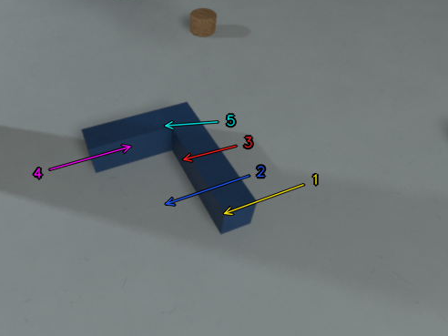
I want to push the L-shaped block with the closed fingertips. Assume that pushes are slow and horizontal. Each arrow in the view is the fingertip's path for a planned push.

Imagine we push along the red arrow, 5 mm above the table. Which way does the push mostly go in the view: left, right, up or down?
left

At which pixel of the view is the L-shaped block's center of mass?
(174, 153)

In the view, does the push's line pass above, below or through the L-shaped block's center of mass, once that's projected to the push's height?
Through it

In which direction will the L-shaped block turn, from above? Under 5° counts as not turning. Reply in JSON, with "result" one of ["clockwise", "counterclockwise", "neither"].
{"result": "neither"}
